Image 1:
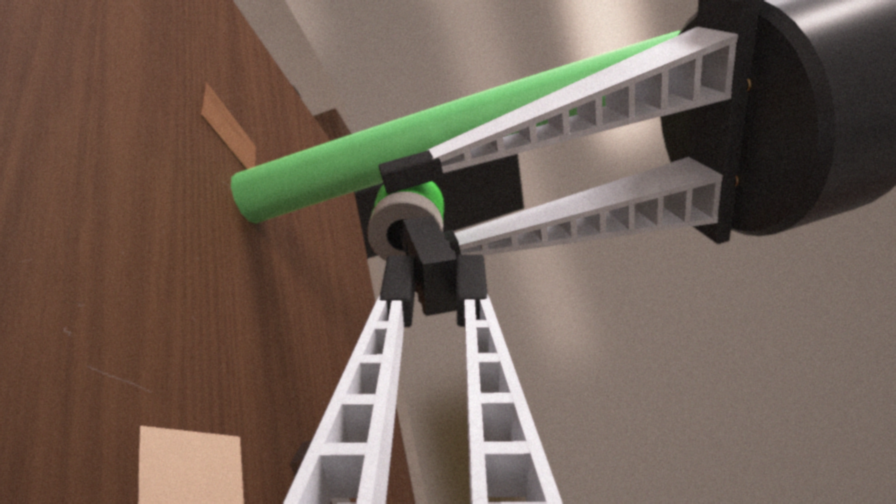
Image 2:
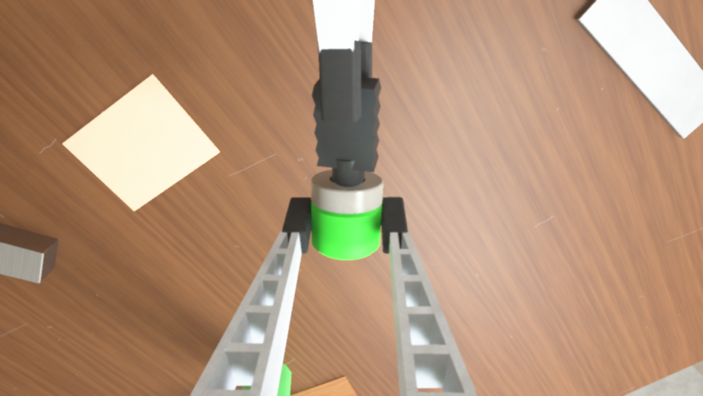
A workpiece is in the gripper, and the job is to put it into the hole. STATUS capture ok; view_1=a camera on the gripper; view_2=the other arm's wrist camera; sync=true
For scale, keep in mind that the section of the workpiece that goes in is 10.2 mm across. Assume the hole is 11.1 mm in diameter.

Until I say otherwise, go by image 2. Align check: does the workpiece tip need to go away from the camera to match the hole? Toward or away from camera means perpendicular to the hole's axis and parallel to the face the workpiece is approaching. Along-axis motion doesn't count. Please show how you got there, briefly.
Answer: Image 2: leading end at (348, 178), hole at (347, 178)
Image 1: leading end at (416, 234), hole at (404, 235)
Let g be the gap along the axis, d the offset away from image 2's camera, and s the offset to the right in image 2
s ≈ 0.3 mm
In image 2 it looks 0.2 mm out along the axis: 0.95 g + 0.31 d = 0.2
In image 1 it looks 3.3 mm across the axis (right is positive): -0.92 d - 0.4 s = 3.3
Solving: g = 1.4 mm, d = -3.7 mm
Final answer: yes
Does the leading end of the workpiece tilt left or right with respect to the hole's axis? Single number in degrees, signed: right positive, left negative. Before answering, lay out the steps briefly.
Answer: Leading end at (348, 178)
10 mm back along its center line: (348, 150)
If it were straight, that would be at (349, 147)
The difference has a component of 1.2 px left
At about 3.31 px/mm, that's 1.2 / 3.31 = 0.4 mm
Its back end leans asin(0.4 / 10) = 2° that way, so its leading end points right
Final answer: 2
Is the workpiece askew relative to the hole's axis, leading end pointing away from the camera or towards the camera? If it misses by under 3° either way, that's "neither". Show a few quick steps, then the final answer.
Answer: If it were straight, the workpiece would be seen about 72° from end-on
It's seen about 57° from end-on
Its back end leans 72 - 57 = 15° towards the camera, so its leading end points away from the camera
Final answer: away
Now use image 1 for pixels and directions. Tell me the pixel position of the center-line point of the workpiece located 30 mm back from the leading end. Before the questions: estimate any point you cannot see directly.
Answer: (439, 286)
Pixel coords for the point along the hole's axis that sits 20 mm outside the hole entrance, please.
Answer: (399, 270)
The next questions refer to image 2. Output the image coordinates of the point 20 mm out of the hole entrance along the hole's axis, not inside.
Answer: (349, 116)
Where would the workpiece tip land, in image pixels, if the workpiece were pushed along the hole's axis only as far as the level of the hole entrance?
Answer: (348, 182)
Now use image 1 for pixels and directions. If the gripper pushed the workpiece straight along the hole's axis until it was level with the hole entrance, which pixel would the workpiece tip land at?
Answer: (416, 232)
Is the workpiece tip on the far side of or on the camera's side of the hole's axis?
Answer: camera's side
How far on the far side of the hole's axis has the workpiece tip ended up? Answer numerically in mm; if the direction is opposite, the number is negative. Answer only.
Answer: -1.7
